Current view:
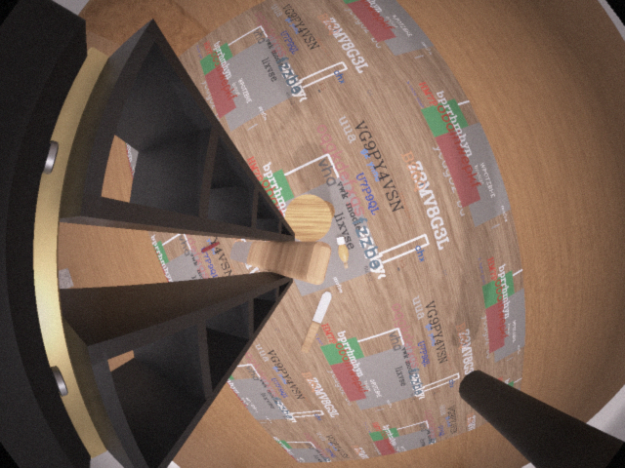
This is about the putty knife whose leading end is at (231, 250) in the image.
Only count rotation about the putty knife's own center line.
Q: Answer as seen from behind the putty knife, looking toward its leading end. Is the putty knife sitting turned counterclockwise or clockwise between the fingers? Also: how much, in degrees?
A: clockwise, 15°
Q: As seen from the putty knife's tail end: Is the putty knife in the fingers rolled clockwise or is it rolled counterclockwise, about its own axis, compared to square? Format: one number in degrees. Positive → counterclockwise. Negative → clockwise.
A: -15
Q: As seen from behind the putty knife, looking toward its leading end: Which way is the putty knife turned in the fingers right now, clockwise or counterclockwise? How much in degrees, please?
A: clockwise, 15°
